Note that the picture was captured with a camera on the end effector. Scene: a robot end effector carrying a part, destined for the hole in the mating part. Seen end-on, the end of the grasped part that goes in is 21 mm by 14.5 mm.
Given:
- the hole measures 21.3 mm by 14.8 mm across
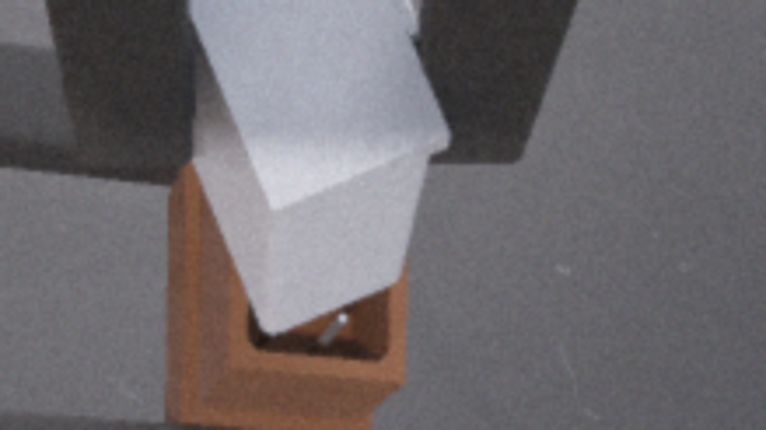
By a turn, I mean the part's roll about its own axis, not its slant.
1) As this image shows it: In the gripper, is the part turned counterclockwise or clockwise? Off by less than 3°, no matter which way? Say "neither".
counterclockwise
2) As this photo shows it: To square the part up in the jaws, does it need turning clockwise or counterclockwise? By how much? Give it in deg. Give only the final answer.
23° clockwise
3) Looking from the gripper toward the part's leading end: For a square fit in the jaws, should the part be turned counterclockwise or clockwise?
clockwise
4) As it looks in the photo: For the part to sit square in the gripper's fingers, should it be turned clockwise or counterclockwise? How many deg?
23° clockwise
